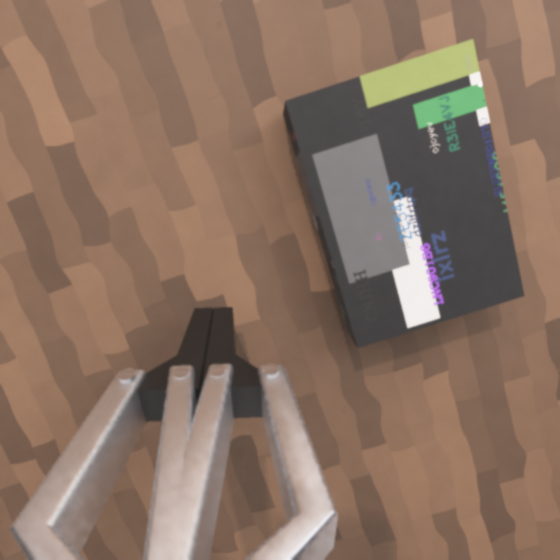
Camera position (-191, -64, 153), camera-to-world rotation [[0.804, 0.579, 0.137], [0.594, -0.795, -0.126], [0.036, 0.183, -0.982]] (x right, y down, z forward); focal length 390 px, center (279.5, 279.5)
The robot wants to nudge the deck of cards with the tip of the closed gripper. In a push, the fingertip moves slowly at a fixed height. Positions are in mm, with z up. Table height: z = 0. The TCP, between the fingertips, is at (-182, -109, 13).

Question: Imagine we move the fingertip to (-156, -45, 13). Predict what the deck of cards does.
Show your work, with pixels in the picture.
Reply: The push goes from (215, 321) to (376, 222).
In the picture, it goes mostly right.
The center of mass is at (402, 204).
The push's line passes through the center of mass.
Pushing right, through the center of mass, slides it with almost no turn.
Answer: It slides along with almost no turn.
